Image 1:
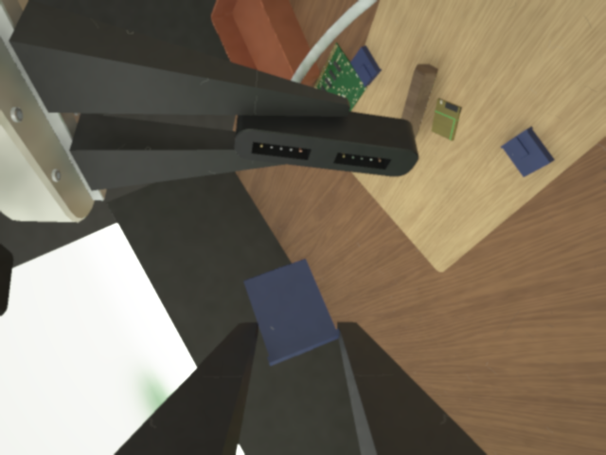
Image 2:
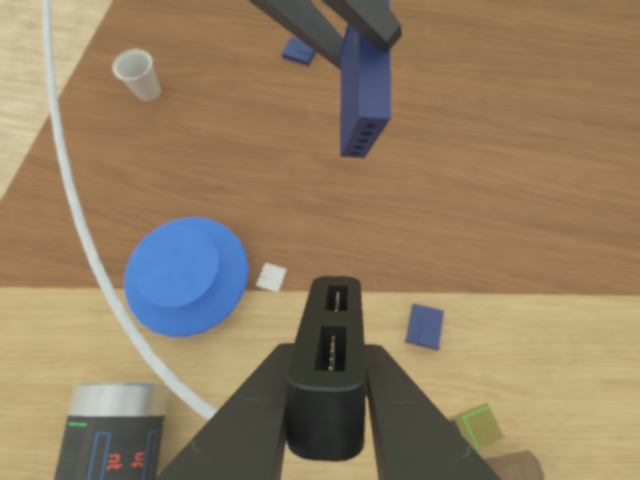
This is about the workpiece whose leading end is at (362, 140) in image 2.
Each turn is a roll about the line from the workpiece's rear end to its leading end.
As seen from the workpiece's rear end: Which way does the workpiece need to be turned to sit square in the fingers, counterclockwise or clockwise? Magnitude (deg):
1° counterclockwise

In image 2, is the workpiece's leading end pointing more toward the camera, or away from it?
Toward
